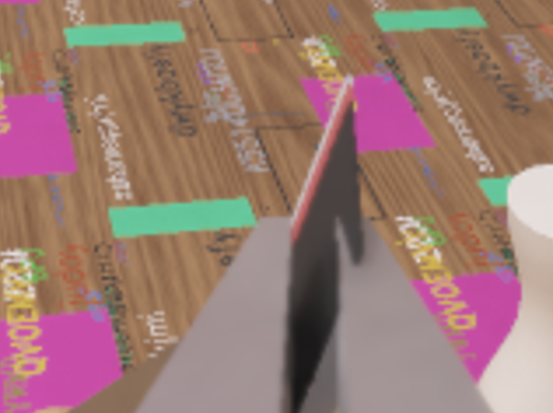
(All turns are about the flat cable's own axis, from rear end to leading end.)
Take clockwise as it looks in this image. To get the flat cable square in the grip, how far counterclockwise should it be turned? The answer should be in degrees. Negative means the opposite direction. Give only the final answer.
20
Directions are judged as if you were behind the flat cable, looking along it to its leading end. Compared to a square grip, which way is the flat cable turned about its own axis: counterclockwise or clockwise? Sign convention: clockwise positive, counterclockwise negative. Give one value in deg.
20
